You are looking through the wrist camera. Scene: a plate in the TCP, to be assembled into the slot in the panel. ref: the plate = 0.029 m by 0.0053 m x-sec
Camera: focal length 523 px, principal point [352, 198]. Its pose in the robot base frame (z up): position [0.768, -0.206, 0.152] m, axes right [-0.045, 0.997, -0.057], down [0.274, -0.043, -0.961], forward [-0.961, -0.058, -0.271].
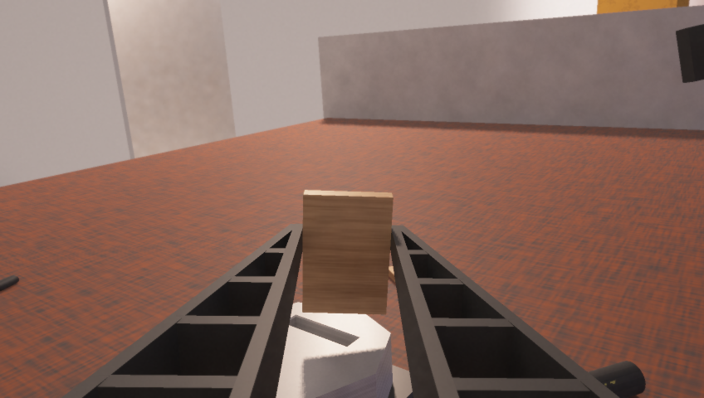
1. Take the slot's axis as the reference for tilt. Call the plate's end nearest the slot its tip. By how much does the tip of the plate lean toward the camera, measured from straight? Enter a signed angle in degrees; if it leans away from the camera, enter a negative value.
-2.7°
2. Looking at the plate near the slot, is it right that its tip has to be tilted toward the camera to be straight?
Yes
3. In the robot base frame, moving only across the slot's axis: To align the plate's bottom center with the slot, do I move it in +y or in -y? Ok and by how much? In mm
-y, 9.7 mm
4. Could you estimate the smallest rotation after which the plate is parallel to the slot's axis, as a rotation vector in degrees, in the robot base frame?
[5, -2, 0]
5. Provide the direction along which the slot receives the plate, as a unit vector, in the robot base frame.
[0.00, 0.00, -1.00]
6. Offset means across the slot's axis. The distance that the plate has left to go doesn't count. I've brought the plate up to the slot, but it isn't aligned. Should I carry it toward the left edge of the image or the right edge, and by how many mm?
The left edge, 9.2 mm
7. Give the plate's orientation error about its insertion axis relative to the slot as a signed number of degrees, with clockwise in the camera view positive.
-38.0°
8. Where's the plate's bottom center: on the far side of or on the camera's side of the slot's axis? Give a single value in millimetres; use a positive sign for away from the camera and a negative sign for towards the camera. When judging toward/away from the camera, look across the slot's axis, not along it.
-4.4
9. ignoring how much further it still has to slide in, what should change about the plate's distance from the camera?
make it farther
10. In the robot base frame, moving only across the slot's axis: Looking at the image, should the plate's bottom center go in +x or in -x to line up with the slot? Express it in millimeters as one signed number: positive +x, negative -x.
-3.2
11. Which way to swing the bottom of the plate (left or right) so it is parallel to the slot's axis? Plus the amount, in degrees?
right, 5.0°
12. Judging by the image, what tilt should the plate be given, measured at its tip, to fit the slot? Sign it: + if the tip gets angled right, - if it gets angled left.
5.0°
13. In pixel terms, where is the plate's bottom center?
[344, 310]
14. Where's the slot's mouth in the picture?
[319, 329]
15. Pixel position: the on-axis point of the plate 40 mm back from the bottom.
[347, 202]
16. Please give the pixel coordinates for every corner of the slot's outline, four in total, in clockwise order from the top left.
[284, 322], [295, 315], [358, 337], [346, 345]
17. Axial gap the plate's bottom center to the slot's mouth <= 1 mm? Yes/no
no
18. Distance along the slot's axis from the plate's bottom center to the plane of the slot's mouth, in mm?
9.3 mm
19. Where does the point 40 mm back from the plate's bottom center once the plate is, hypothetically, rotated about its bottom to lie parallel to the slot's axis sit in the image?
[336, 200]
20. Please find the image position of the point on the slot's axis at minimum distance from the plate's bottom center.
[317, 306]
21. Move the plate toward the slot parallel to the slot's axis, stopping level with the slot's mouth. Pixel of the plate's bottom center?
[345, 333]
